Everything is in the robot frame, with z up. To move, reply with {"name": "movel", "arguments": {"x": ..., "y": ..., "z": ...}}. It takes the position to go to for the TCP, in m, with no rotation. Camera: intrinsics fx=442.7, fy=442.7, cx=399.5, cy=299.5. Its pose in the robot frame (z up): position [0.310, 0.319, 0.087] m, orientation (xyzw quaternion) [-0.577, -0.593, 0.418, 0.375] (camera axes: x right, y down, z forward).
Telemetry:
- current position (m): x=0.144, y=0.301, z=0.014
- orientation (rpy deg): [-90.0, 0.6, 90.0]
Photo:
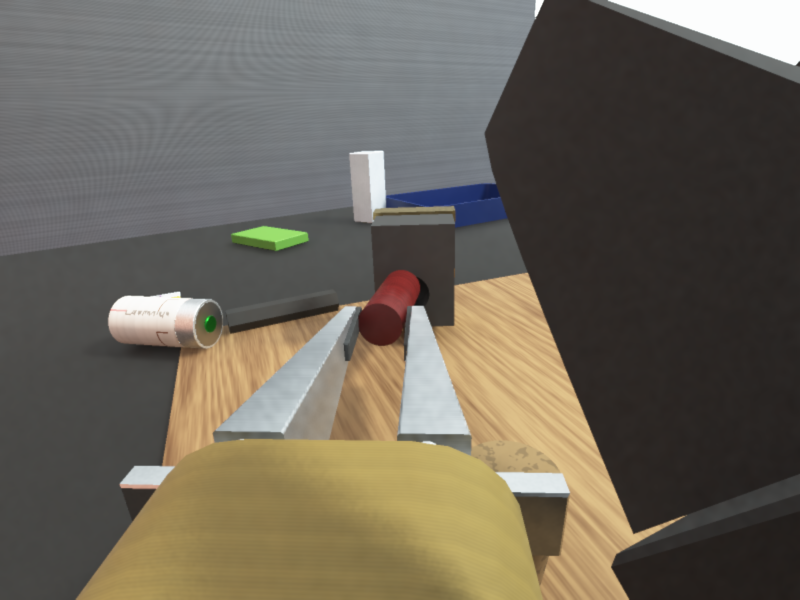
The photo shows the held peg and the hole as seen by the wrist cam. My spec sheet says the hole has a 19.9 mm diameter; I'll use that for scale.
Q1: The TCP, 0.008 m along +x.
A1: {"name": "movel", "arguments": {"x": 0.152, "y": 0.301, "z": 0.014}}

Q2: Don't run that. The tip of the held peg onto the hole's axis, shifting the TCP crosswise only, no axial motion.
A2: {"name": "movel", "arguments": {"x": 0.144, "y": 0.304, "z": 0.010}}

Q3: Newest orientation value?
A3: [-90.0, 0.6, 90.0]
